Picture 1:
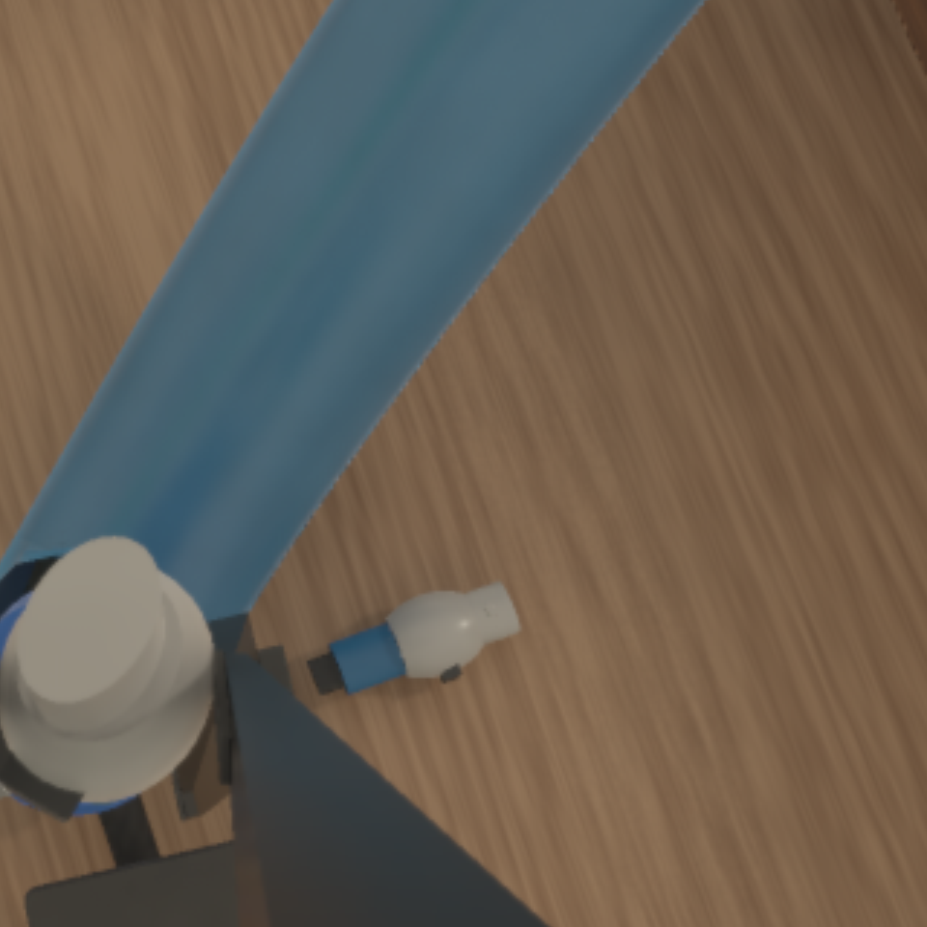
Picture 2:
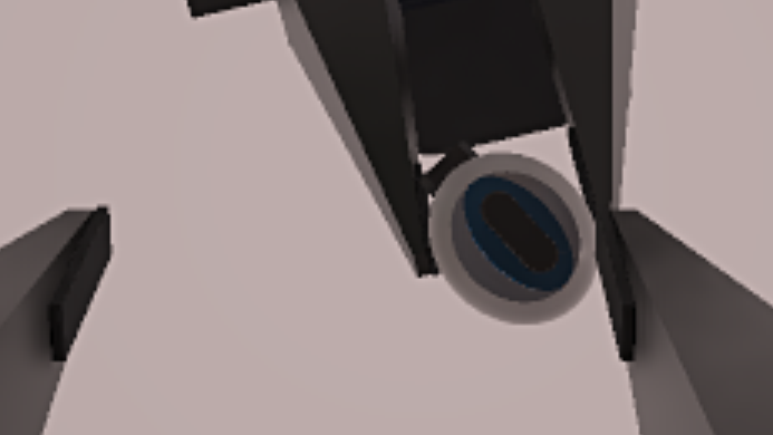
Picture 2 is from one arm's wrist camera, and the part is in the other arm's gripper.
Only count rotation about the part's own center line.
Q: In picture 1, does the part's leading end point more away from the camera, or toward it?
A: away
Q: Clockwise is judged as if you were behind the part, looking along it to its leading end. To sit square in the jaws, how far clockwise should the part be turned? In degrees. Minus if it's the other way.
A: -29.7
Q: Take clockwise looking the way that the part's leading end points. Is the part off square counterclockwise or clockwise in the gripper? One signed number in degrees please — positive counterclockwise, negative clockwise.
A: -29.7
